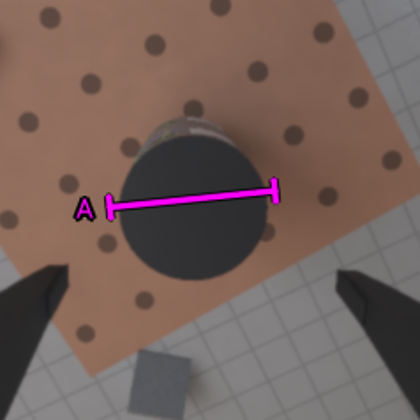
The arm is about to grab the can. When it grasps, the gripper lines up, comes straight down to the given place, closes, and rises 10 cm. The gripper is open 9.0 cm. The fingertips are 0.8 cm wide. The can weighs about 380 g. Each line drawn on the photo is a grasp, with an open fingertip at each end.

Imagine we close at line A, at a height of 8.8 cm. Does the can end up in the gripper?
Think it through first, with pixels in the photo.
Open fingertips: (109, 207) and (274, 190)
Way in: clear.
The fingers overlap it by 2.2 cm from their tips.
Width at the pads: 7.3 cm
Once gripped, the pads press on it head-on.
Weight: about 380 g
Center of mass: (190, 184), 0.0 cm horizontally from the middle of where it's gripped
The pads can hold that.
Answer: Yes
